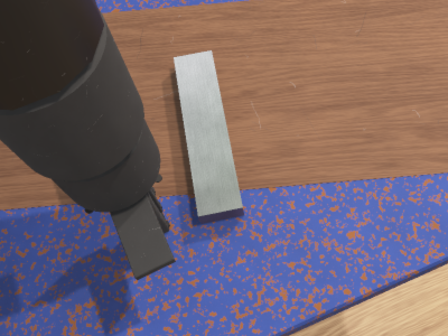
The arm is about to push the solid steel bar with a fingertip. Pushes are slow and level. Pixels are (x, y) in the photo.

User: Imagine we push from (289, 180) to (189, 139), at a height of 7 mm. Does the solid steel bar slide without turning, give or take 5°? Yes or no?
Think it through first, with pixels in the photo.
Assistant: In the photo, it goes mostly left.
The center of mass is at (206, 131).
The push's line passes below the center of mass.
Pushing left, below the center of mass, turns it clockwise.
Answer: No
